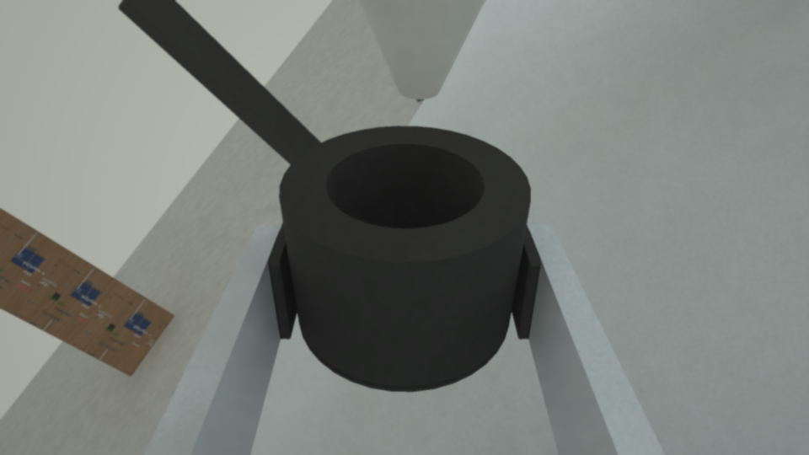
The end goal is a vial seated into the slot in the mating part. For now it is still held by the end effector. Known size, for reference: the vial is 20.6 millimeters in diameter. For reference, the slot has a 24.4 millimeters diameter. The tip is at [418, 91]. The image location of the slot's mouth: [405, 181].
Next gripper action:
Shift the vial 1.7 mm to the left and 5.9 mm further from the camera. Then push it straight in.
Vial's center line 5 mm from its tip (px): [419, 51]
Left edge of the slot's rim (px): [326, 180]
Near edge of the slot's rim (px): [403, 228]
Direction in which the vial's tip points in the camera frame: [-0.01, 0.80, 0.60]
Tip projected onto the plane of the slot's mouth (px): [416, 203]
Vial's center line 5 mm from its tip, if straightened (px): [419, 51]
